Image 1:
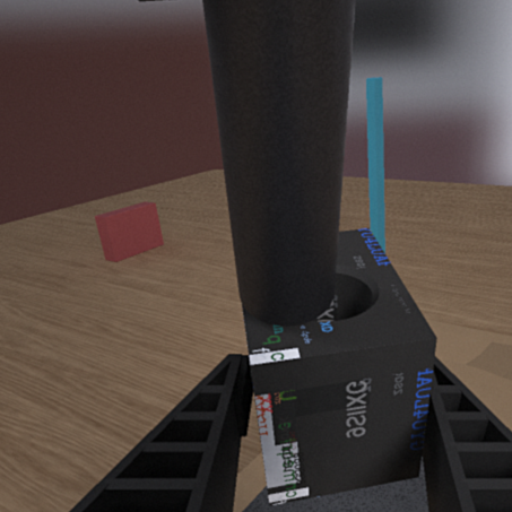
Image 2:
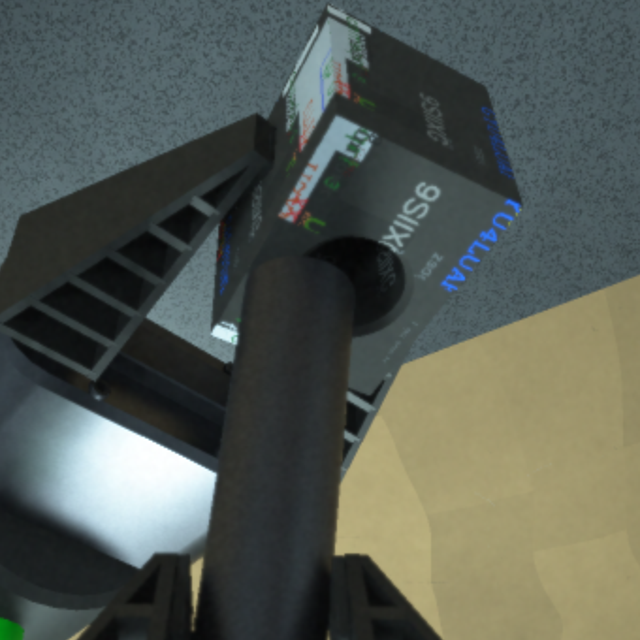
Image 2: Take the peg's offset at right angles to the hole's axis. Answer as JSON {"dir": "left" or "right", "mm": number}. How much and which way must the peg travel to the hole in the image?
{"dir": "right", "mm": 8.6}
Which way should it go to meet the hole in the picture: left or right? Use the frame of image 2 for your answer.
Right
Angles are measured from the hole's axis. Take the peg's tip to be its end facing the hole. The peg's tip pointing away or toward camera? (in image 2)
toward
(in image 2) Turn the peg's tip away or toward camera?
away
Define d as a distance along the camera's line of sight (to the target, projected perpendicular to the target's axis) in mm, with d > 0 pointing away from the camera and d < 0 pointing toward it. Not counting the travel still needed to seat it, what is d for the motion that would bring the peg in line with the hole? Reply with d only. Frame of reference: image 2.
2.1
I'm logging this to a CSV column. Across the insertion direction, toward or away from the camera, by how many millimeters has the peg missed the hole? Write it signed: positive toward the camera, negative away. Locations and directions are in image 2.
2.1
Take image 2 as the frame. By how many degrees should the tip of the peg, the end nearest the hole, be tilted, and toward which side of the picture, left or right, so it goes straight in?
7° to the left
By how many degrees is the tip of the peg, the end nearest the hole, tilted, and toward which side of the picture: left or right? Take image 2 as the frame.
7° to the right
